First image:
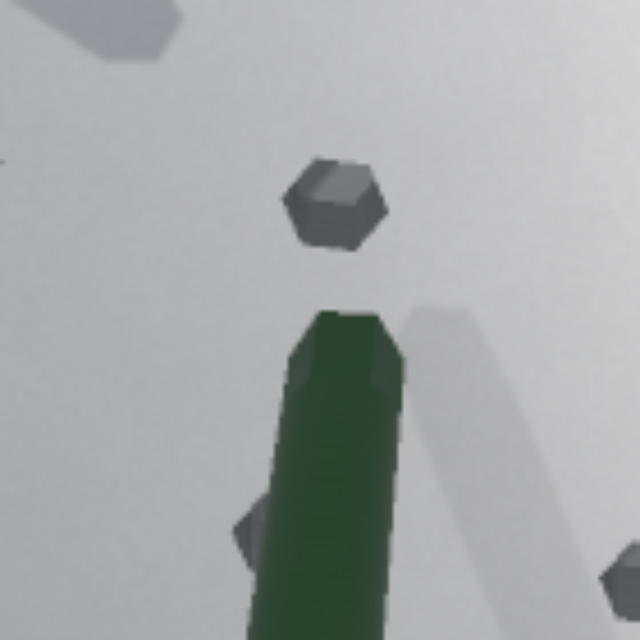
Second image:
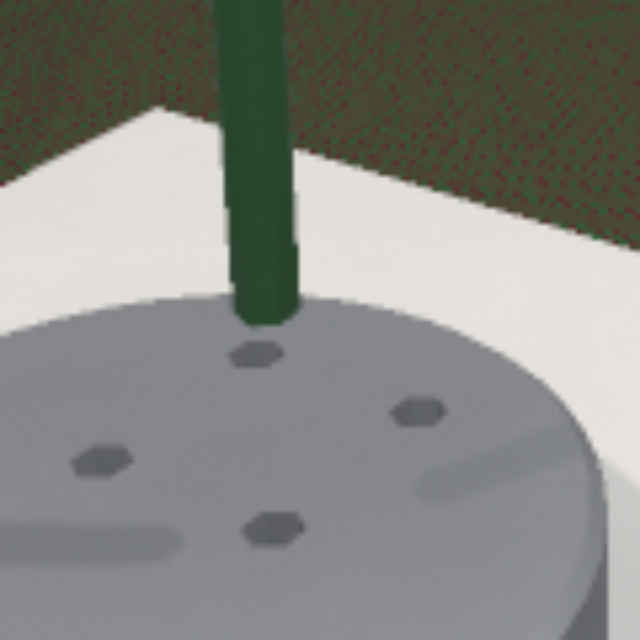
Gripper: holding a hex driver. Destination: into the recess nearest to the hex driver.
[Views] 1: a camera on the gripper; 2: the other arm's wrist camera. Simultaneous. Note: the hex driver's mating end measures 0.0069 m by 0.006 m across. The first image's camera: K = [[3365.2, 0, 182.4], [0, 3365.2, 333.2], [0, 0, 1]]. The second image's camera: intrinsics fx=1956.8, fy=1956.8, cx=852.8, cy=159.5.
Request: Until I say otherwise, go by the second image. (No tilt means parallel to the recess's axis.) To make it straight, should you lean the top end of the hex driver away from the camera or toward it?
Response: toward
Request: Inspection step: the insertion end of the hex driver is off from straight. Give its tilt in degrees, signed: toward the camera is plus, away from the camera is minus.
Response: 3°
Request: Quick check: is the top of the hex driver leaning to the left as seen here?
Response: No.
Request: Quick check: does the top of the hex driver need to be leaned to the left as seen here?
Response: Yes.
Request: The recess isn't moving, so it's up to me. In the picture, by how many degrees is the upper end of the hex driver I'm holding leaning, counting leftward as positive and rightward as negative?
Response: -2°
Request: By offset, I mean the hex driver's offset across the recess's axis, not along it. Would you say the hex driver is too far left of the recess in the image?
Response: No
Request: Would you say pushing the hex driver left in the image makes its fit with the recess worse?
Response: No
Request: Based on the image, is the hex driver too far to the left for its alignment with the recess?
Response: No
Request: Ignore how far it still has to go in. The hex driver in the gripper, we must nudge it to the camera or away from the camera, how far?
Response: Away from the camera, 1.8 mm.
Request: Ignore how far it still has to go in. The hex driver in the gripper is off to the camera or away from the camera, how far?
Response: To the camera, 1.8 mm.
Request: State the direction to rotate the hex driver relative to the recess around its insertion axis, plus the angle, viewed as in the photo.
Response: clockwise, 7°
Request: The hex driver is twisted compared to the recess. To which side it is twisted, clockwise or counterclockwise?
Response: Counterclockwise
